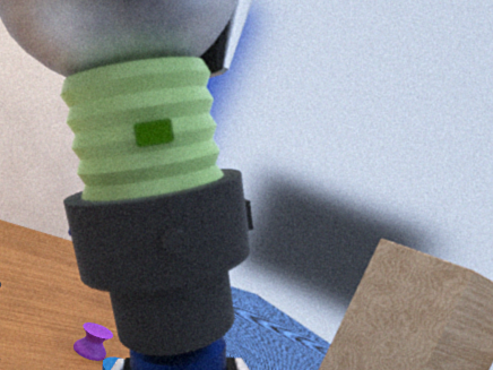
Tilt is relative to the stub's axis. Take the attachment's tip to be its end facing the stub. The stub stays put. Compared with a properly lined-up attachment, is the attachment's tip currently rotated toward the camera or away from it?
The tip is rotated 6° away from the camera.

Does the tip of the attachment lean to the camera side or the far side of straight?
It leans to the far side, by 6°.

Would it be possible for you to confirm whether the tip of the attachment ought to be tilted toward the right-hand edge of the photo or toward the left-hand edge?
It ought to be tilted toward the left-hand edge.
